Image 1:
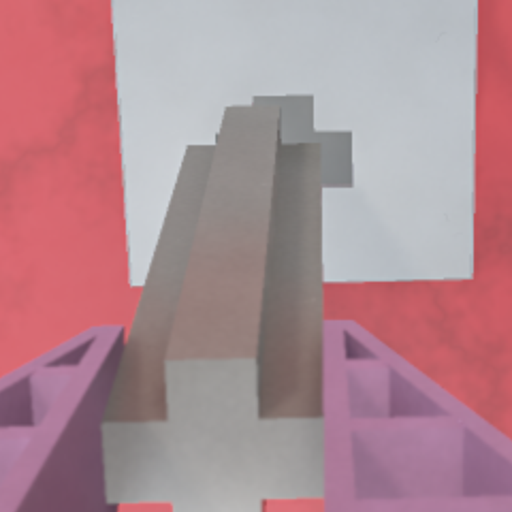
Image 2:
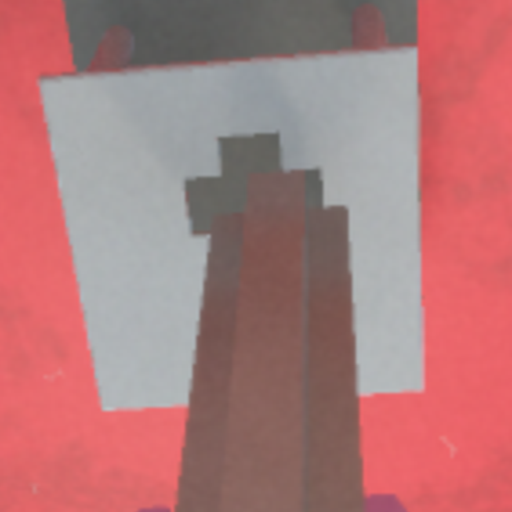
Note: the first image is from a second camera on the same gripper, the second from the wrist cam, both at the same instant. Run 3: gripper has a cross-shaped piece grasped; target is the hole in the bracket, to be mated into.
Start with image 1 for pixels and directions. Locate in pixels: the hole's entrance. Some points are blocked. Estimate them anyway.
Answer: [284, 160]
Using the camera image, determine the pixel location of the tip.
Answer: [254, 170]
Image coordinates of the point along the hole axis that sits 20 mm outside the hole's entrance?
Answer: [282, 211]
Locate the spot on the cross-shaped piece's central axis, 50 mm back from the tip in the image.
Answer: [235, 311]
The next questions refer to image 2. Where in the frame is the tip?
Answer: [281, 235]
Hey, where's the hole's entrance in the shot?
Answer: [254, 202]
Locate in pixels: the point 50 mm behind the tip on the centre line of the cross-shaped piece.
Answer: [275, 450]
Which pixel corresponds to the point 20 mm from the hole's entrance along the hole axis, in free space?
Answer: [248, 263]
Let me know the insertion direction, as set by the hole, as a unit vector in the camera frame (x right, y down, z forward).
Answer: [0.03, -0.61, 0.79]
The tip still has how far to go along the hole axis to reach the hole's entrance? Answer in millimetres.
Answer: 8.2 mm
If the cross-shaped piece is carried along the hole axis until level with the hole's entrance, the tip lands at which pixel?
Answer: [283, 211]
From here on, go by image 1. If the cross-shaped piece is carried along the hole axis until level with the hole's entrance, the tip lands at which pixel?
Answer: [257, 150]
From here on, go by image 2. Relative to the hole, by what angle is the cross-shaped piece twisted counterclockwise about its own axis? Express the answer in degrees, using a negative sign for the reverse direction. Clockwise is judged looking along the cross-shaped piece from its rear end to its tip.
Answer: 0.0
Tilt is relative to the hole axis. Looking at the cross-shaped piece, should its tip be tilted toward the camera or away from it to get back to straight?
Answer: away
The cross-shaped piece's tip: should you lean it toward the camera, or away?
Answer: away
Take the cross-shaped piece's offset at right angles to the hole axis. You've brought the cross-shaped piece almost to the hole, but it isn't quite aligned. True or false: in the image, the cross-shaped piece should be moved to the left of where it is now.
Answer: True
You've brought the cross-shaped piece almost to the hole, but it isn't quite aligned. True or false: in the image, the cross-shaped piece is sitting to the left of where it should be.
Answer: False
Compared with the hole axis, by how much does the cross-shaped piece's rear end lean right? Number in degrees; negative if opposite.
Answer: +0.5
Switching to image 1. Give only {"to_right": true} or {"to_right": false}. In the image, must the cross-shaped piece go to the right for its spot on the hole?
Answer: {"to_right": true}
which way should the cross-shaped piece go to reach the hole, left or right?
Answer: right
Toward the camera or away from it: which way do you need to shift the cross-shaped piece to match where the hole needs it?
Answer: Away
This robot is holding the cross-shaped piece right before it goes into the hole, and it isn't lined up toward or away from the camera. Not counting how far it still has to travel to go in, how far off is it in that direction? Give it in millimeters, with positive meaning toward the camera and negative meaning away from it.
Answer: +1.1 mm
